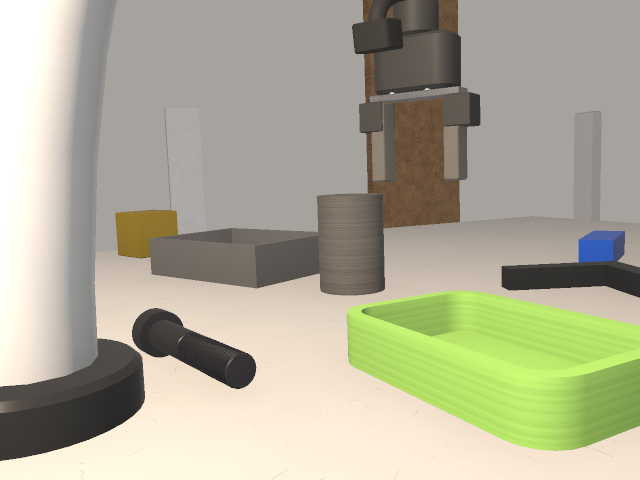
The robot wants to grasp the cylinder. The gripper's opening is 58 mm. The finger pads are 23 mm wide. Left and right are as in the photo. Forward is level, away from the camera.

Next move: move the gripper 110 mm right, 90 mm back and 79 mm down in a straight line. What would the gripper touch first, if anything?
The L-shaped block
